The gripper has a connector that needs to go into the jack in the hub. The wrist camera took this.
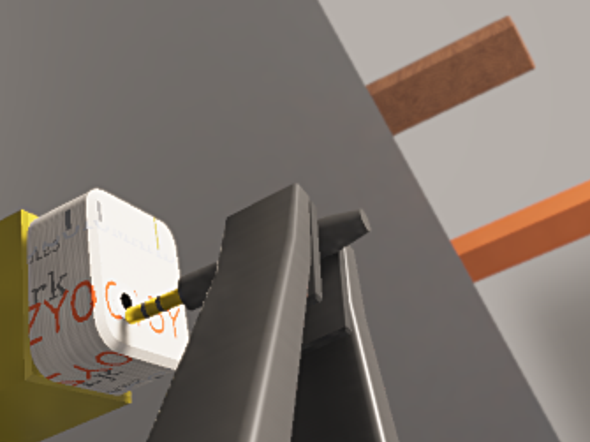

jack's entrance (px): (126, 302)
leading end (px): (128, 317)
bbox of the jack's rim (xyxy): [119, 292, 132, 311]
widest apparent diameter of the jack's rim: 21 px
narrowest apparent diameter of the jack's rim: 11 px
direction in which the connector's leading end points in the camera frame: [-0.89, 0.40, 0.21]
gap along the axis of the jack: 1.1 mm
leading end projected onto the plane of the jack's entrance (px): (124, 319)
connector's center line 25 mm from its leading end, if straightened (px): (231, 270)

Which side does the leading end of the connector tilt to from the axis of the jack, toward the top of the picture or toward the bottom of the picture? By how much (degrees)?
2 deg up

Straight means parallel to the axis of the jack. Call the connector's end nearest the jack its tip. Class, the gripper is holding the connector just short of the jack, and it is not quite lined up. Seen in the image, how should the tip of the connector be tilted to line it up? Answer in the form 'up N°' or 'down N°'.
down 2°

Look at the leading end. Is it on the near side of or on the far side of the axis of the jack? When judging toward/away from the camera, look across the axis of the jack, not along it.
near side

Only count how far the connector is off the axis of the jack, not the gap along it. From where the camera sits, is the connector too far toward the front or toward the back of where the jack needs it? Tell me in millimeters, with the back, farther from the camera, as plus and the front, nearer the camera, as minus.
-3.2 mm

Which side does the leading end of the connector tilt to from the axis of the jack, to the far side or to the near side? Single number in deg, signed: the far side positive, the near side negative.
-2

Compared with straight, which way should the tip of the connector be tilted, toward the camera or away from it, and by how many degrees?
Away from the camera, 2°
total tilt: 2 deg
